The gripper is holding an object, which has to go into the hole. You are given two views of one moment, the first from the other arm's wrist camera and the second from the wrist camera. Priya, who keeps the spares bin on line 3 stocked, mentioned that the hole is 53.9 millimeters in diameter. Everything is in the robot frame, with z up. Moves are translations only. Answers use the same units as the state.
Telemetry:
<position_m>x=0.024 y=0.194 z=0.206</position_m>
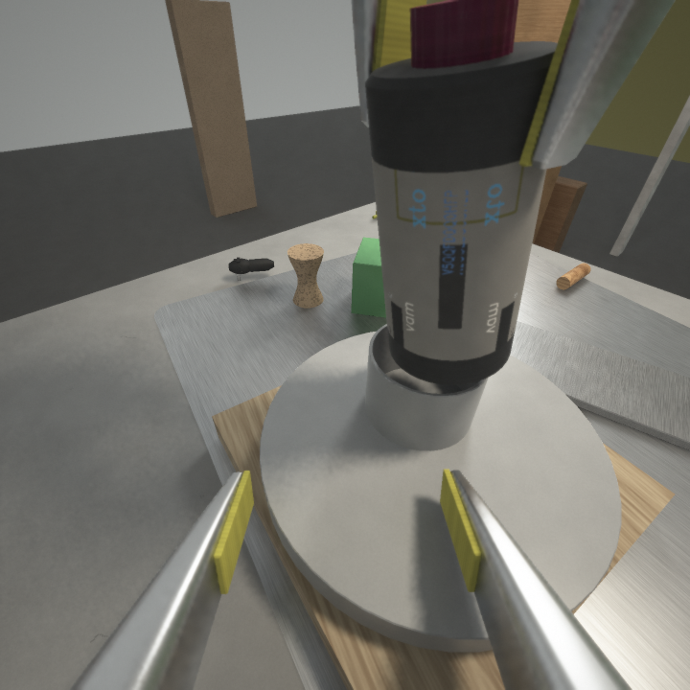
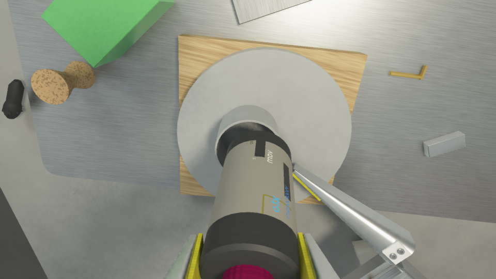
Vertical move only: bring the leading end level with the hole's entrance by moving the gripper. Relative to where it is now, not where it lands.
x=0.000 y=0.000 z=-0.009
